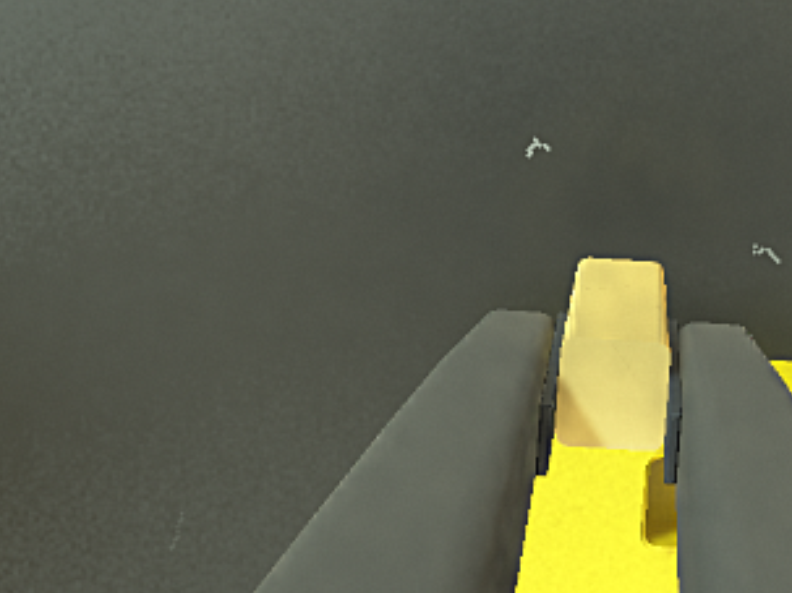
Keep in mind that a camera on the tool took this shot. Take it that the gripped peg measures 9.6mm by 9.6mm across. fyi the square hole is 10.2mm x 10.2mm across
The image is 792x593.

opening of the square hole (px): x=691, y=505
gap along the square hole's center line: 0.0015 m
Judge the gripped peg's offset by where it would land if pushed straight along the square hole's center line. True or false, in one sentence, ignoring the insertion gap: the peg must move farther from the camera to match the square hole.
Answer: True, it must move farther from the camera.
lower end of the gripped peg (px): x=618, y=302
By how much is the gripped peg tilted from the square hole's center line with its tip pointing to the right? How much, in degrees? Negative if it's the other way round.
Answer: 0
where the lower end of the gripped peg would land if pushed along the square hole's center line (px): x=618, y=299
